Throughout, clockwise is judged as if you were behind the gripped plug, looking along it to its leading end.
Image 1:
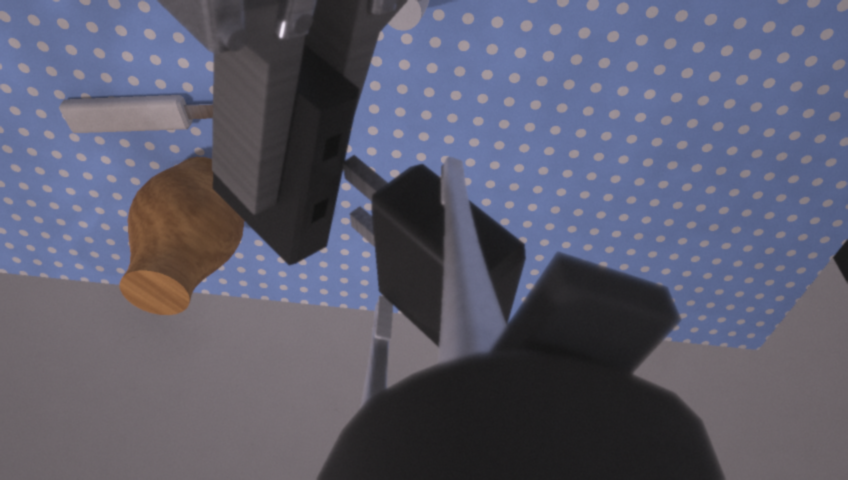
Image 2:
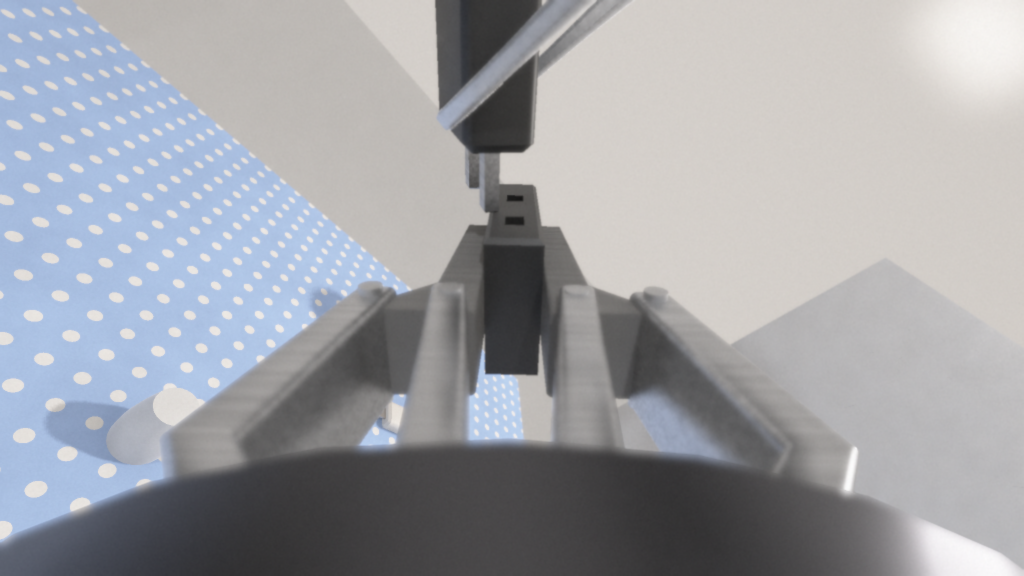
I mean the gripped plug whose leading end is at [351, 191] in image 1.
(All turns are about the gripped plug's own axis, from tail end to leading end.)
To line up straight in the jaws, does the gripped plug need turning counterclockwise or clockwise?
Clockwise
